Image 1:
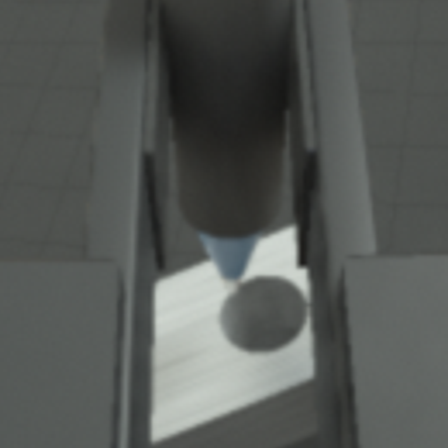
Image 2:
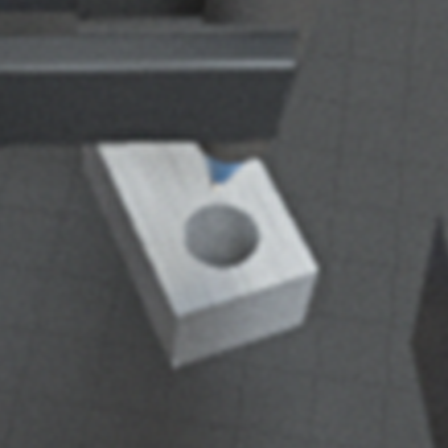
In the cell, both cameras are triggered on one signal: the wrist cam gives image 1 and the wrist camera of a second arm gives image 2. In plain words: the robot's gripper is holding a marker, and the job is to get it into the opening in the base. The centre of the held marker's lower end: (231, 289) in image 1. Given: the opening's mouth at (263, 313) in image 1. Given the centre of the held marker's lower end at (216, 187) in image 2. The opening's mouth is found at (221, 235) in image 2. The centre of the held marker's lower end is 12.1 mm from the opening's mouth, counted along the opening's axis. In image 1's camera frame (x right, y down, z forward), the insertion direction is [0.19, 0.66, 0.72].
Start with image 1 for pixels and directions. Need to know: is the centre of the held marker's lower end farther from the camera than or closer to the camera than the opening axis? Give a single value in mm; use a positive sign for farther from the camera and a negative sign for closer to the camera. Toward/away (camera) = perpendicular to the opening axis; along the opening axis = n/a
-1
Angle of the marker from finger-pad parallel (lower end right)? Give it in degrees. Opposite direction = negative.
0
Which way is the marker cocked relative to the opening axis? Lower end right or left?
Left
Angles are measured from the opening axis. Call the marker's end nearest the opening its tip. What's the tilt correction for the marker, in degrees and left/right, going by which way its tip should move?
11° right
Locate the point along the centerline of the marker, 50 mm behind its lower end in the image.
(228, 87)
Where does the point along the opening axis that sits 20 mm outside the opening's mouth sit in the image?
(240, 254)
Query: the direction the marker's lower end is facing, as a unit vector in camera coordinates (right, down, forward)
[-0.01, 0.69, 0.73]
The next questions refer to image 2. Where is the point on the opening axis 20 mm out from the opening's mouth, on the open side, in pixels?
(229, 175)
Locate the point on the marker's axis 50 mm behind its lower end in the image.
(249, 49)
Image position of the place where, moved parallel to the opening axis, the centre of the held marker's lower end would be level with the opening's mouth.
(211, 222)
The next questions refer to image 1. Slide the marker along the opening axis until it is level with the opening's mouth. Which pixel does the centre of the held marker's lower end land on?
(246, 324)
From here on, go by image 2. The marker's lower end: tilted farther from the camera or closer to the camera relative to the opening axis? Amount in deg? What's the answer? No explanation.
Farther, 11°
